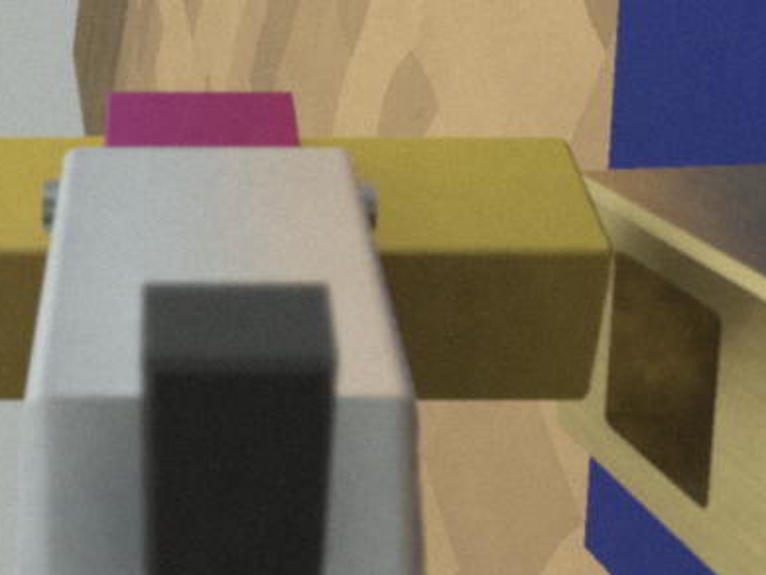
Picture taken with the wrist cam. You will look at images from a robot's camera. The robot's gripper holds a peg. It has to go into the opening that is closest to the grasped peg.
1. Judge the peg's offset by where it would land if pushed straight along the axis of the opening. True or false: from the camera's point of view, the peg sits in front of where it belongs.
False

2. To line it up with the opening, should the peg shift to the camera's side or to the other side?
the camera's side

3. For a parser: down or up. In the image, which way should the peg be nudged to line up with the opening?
down

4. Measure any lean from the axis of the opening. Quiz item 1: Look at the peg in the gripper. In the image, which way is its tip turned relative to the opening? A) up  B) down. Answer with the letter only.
B

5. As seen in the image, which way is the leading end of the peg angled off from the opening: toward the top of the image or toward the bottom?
bottom

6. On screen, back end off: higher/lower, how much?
Higher, 3°

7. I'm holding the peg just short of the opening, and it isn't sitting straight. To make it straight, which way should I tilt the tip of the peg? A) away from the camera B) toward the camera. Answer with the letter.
A
